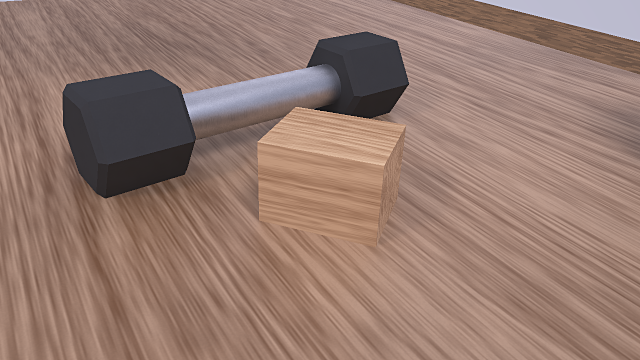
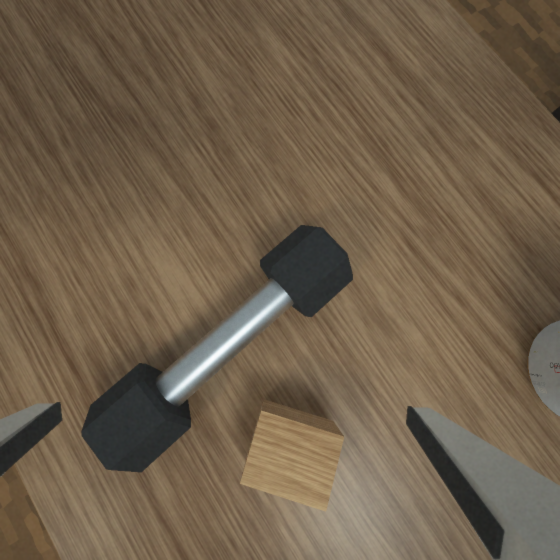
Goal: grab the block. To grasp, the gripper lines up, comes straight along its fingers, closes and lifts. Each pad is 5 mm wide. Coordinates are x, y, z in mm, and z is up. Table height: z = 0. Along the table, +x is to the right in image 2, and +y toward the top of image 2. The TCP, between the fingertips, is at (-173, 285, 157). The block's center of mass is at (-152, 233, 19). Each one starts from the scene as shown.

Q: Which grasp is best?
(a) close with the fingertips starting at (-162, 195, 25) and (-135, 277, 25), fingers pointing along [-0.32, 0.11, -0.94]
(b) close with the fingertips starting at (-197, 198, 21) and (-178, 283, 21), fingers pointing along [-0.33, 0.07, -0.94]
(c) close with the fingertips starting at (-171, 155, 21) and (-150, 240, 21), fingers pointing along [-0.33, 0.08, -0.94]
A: (a)

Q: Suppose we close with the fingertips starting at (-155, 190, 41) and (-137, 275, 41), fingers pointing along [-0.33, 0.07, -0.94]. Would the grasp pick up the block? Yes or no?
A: No

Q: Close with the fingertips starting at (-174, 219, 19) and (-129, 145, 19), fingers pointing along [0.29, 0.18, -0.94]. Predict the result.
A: A finger hits the block on the way in.

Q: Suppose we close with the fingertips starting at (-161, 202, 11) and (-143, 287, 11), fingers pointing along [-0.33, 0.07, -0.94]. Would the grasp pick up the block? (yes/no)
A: yes

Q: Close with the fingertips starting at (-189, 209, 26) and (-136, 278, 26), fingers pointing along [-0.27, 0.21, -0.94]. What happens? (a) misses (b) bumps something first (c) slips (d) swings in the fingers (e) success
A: e

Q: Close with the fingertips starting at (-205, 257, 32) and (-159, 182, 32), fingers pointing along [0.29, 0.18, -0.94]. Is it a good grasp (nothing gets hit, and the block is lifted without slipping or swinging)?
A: No.

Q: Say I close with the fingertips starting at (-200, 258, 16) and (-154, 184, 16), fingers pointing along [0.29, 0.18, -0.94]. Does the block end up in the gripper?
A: No

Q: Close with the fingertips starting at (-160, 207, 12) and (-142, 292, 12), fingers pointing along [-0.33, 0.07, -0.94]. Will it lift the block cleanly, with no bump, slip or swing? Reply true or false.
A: true

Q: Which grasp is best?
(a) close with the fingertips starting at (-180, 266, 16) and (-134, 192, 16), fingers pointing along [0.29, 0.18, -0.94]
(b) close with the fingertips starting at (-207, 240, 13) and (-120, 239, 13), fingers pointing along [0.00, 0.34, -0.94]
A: (b)

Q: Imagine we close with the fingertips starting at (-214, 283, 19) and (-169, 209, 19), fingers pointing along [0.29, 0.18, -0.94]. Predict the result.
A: A finger hits the dumbbell on the way in.

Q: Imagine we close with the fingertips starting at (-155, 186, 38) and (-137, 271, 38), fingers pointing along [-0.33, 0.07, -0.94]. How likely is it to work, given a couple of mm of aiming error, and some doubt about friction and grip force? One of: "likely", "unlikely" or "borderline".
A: borderline
